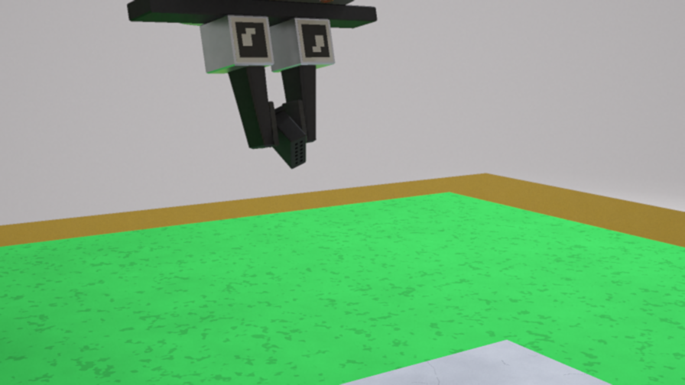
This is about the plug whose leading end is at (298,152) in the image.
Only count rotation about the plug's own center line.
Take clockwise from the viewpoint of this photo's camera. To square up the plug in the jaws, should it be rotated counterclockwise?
no

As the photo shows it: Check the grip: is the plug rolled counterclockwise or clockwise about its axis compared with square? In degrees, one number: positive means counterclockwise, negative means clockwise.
25.8

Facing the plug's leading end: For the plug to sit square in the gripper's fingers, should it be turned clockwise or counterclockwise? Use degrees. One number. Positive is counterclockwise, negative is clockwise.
-25.8

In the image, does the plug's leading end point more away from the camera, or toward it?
toward
